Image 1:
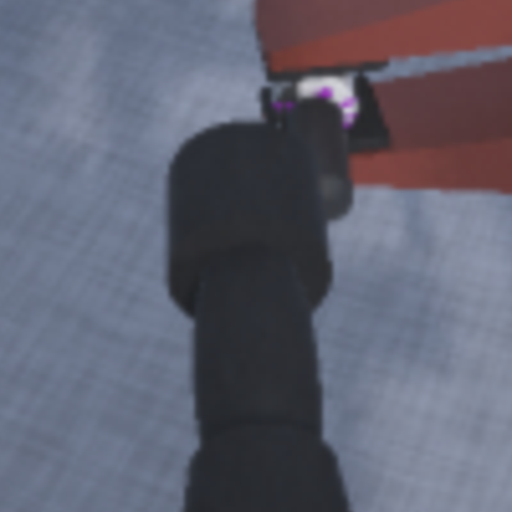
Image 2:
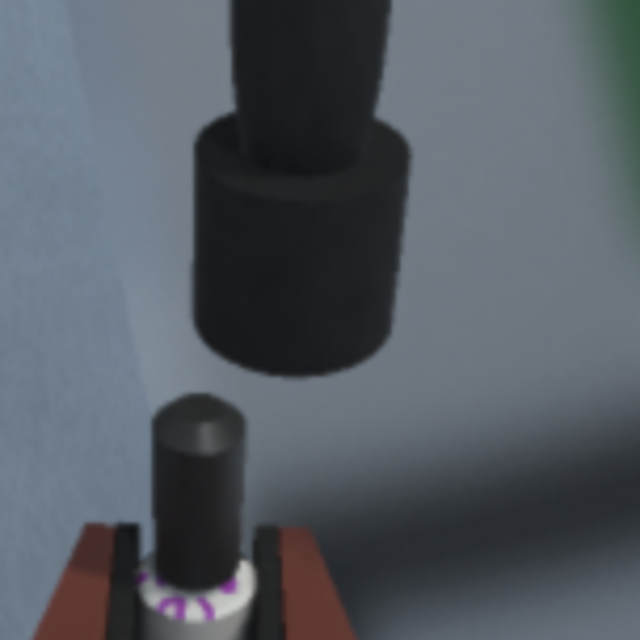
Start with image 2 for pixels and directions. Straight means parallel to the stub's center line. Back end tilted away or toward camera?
toward

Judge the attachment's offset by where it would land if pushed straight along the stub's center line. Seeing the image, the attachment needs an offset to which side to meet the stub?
The left

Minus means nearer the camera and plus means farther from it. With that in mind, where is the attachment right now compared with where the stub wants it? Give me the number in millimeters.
+10 mm

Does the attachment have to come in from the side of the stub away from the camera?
Yes

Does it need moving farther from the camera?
No.
